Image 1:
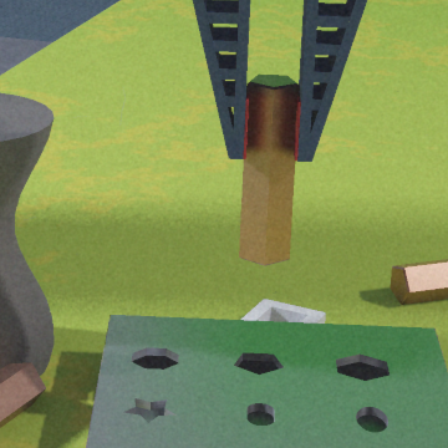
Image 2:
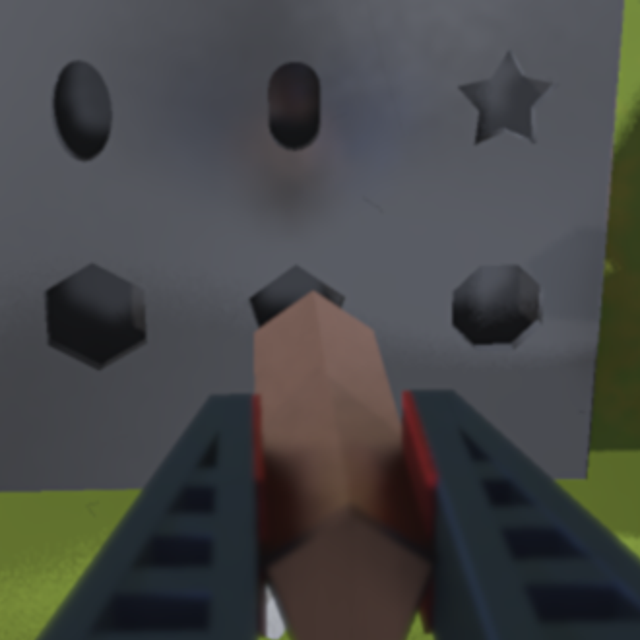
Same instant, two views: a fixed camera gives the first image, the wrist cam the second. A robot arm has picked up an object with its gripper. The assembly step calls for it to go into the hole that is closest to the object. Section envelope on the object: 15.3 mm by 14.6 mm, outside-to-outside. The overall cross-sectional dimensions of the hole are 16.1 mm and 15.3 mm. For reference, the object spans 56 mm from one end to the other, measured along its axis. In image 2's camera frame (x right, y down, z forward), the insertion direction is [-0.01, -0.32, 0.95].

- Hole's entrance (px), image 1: x=258, y=362
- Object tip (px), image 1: x=264, y=256
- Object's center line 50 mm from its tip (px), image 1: x=272, y=99
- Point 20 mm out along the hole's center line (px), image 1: x=261, y=305
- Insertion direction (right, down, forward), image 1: [-0.02, 0.94, 0.34]
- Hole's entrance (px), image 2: x=296, y=313
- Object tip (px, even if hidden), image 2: x=313, y=347
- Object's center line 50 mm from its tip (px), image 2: x=344, y=553
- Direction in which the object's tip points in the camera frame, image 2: [-0.01, -0.32, 0.95]
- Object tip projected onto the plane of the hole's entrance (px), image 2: x=299, y=254
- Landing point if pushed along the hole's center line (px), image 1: x=257, y=377

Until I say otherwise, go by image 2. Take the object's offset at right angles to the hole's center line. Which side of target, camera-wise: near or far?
Near.
